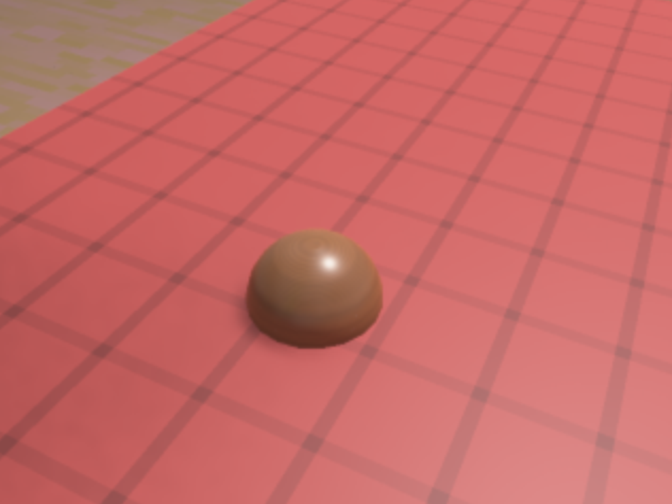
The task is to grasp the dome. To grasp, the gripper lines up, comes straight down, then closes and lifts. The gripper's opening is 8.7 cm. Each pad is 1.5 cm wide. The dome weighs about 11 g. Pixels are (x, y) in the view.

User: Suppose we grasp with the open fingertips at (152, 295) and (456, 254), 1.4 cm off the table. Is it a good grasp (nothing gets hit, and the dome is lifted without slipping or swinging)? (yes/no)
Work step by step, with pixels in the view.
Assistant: Way in: clear.
The fingers overlap it by 0.7 cm from their tips.
They meet a corner or a slope.
That's too steep for friction to hold.
Answer: no
